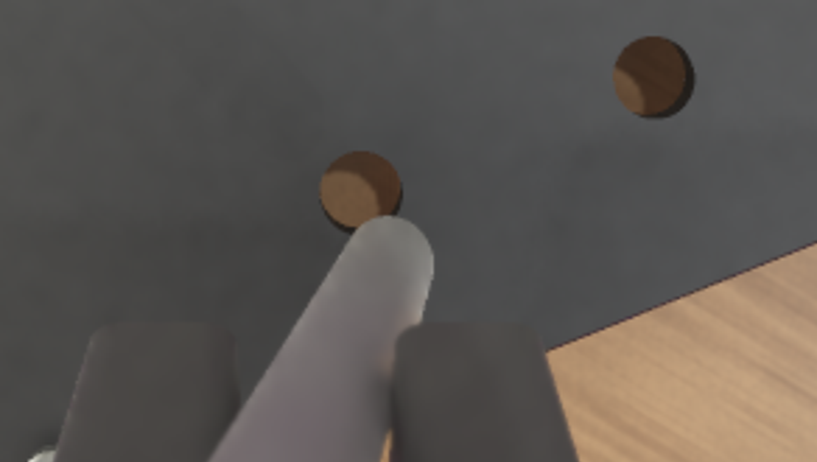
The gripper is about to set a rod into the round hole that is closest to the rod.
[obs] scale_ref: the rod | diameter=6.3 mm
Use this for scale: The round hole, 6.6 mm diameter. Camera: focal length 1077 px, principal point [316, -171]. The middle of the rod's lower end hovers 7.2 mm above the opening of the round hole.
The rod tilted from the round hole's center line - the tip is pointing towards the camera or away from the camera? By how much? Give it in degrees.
Away, 5 degrees
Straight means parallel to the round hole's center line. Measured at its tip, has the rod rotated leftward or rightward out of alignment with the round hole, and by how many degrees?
Rightward, 10°
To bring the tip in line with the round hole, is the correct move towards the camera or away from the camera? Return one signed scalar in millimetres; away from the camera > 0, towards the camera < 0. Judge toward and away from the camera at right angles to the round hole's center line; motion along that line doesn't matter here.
-3.2
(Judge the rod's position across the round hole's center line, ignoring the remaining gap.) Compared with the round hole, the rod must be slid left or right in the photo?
Left
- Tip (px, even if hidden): [390, 259]
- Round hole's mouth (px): [361, 193]
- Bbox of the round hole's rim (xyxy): [319, 151, 402, 235]
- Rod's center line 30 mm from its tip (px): [314, 431]
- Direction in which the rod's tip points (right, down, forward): [0.18, 0.13, 0.97]
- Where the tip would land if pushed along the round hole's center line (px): [383, 230]
